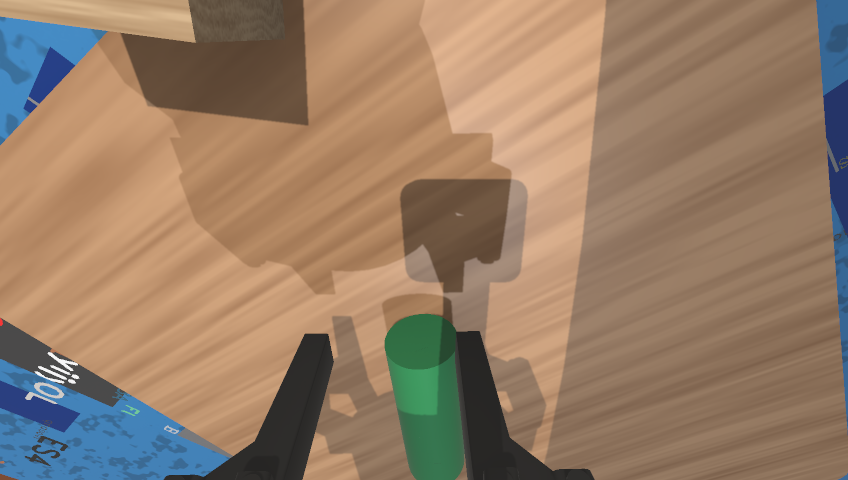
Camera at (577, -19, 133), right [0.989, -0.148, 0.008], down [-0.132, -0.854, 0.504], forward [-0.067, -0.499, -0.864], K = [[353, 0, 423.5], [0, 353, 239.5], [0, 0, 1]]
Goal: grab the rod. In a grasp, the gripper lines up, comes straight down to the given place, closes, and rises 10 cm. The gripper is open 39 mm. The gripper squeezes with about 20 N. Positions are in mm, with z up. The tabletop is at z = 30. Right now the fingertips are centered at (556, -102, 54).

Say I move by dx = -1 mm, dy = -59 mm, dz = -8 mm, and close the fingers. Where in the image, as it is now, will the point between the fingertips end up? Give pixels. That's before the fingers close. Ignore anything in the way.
(418, 432)

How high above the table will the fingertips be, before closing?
16 mm

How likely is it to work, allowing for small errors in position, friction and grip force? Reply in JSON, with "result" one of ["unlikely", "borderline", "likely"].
{"result": "borderline"}
